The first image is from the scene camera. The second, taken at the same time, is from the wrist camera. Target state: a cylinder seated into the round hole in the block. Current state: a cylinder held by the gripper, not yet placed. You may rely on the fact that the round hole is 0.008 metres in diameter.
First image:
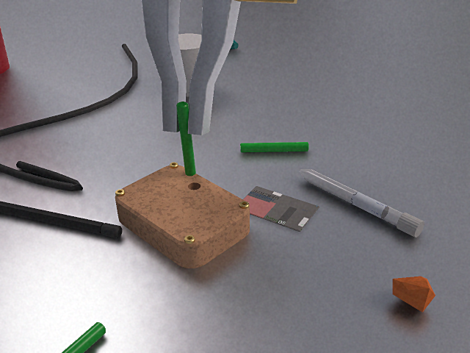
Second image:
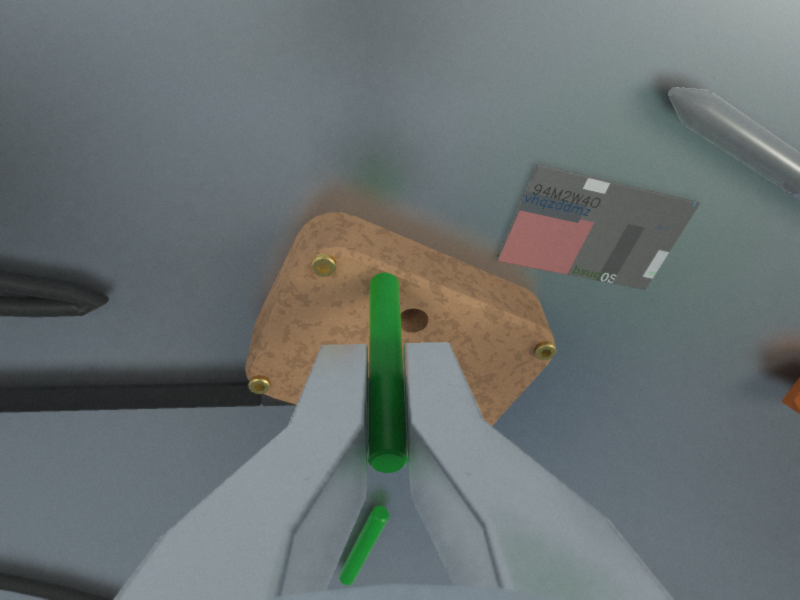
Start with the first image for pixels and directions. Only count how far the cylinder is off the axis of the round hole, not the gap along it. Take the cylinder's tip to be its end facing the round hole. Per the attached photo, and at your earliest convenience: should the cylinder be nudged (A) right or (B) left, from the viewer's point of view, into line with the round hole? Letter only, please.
A

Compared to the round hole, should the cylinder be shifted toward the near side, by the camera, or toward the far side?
Toward the near side, 14.2 mm.

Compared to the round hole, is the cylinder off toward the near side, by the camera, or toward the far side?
Toward the far side, 14.2 mm.

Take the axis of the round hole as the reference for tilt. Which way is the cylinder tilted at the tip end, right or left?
Right

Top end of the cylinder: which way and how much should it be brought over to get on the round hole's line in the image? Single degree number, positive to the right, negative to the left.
2°

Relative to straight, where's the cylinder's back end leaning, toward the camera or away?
It's leaning toward the camera.

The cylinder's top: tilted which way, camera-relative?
Toward the camera.
